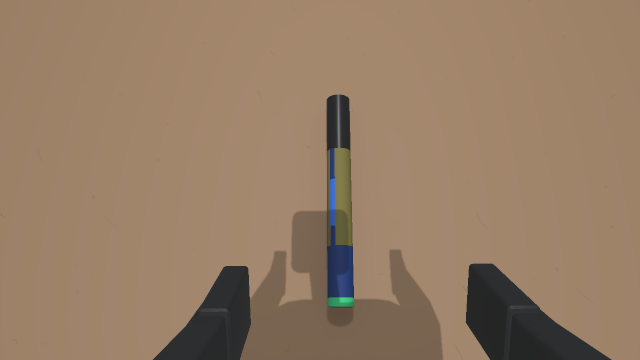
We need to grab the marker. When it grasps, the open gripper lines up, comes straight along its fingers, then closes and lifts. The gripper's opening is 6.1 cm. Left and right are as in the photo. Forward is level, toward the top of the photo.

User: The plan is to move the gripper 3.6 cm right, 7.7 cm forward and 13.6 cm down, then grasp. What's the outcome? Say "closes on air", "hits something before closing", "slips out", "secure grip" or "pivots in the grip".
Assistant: hits something before closing

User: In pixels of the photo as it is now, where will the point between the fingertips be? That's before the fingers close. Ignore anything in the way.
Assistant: [393, 187]

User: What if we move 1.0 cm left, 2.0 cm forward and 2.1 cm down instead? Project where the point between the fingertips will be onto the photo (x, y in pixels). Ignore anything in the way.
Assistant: [322, 240]
